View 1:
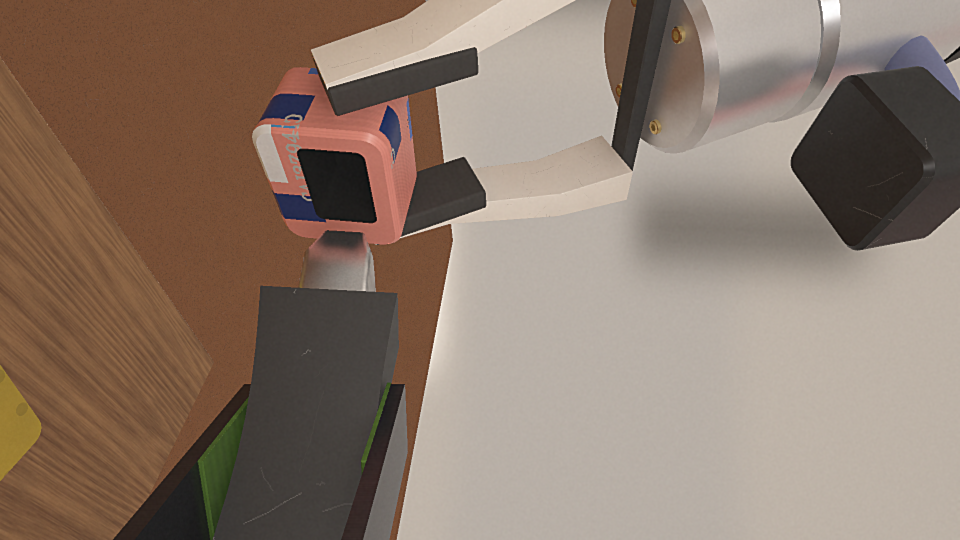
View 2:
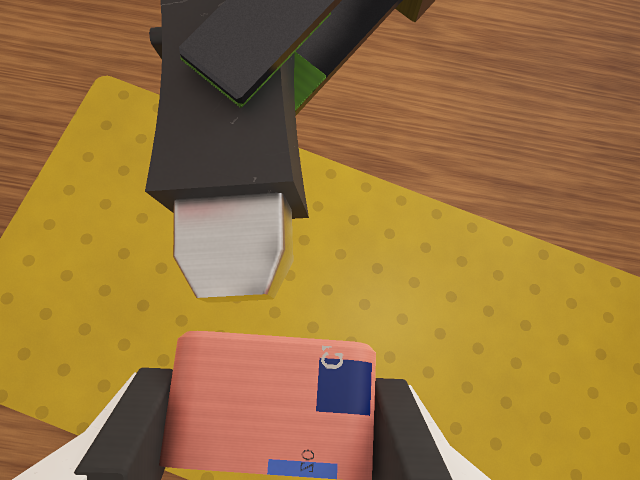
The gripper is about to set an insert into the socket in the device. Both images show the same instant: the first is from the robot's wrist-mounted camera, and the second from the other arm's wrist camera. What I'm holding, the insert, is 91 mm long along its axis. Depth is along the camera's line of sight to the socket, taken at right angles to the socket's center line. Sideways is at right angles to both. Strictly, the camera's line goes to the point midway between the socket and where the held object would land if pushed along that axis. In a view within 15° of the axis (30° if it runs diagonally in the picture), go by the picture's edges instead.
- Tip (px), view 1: x=347, y=247
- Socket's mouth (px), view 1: x=339, y=188
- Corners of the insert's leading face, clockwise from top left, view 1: x=323, y=229, x=365, y=232, x=368, y=264, x=330, y=262
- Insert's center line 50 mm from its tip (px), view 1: x=321, y=425
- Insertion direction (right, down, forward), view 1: [0.11, -0.79, 0.61]
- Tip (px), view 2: x=236, y=298
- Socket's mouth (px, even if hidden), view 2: x=290, y=346
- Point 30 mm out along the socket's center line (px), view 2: x=300, y=225
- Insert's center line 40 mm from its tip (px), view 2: x=234, y=137
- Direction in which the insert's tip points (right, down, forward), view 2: [0.04, 0.97, -0.22]
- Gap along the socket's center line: 10 mm
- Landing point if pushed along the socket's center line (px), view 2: x=231, y=340
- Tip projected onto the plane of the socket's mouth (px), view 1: x=355, y=222

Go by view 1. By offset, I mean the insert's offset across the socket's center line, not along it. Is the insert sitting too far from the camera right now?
Yes

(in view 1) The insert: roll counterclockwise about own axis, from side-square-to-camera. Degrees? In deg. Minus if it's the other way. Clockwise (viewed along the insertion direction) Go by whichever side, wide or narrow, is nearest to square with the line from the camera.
9

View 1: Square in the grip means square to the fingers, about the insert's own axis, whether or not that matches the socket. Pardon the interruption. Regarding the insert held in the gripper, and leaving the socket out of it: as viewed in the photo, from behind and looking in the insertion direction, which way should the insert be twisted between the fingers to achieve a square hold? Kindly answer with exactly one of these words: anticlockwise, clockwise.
anticlockwise

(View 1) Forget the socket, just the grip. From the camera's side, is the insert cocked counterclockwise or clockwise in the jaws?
clockwise

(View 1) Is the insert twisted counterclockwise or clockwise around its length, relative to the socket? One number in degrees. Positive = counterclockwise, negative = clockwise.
-6

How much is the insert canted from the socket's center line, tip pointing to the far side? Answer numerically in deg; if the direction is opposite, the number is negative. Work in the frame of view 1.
-4

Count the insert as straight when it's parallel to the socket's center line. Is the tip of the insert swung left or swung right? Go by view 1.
It's swung left.

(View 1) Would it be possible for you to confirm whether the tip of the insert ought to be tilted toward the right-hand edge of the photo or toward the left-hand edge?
It ought to be tilted toward the right-hand edge.

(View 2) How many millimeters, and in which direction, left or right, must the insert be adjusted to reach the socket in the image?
14 mm, right

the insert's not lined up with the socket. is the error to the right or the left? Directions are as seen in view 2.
to the left
